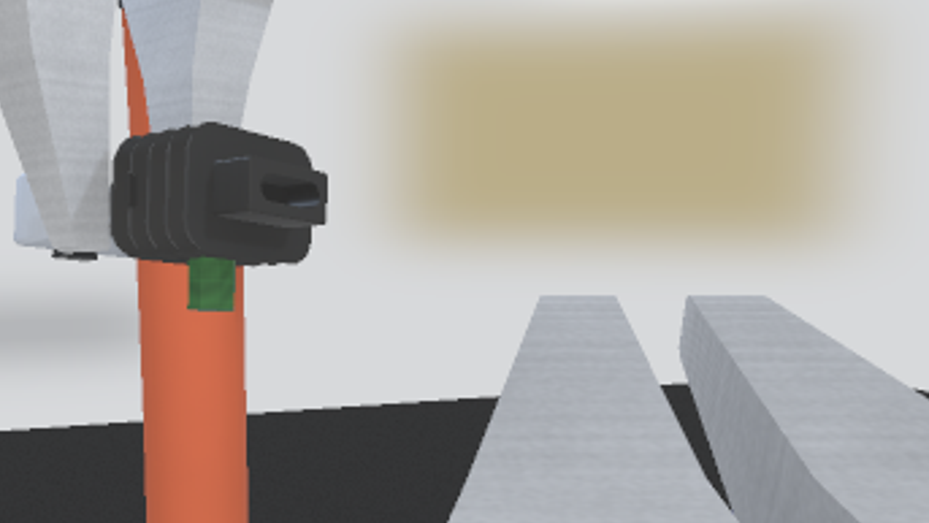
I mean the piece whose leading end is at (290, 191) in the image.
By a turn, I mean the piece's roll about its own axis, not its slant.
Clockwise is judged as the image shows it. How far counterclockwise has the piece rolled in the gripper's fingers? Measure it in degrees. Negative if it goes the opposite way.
-8

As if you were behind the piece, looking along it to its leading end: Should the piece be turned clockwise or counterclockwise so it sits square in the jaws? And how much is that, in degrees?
8° clockwise

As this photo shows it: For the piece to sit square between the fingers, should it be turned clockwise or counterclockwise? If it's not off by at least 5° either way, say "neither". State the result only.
Counterclockwise
